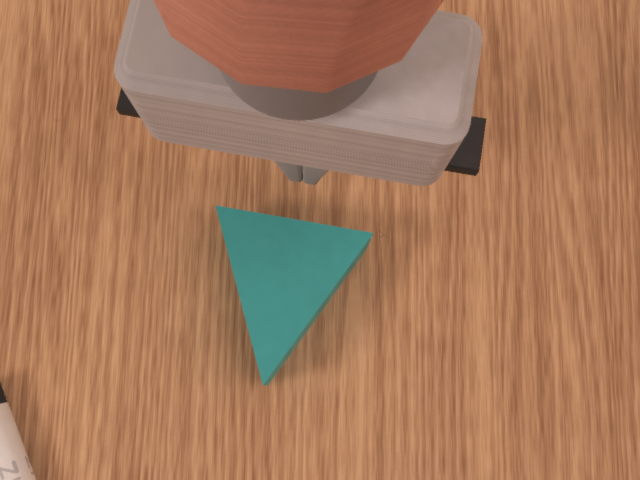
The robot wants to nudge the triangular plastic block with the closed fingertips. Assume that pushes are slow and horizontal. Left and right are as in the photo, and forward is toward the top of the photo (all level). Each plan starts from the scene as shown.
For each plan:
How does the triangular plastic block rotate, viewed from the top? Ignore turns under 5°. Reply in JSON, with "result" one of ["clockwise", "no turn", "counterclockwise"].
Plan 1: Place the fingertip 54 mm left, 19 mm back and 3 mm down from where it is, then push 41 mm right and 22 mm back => {"result": "clockwise"}
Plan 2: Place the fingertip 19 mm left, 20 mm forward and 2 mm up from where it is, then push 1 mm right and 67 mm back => {"result": "counterclockwise"}
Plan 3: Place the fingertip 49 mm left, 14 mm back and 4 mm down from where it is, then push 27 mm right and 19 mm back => {"result": "clockwise"}
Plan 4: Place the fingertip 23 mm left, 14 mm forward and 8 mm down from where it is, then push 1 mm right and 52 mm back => {"result": "counterclockwise"}
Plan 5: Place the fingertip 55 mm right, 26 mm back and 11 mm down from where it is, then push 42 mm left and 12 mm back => {"result": "counterclockwise"}
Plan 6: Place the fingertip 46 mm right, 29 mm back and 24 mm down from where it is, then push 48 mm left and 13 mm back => {"result": "counterclockwise"}
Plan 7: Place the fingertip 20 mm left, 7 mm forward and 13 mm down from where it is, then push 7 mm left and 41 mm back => {"result": "counterclockwise"}
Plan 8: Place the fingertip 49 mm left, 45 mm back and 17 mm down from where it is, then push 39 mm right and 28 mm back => {"result": "counterclockwise"}
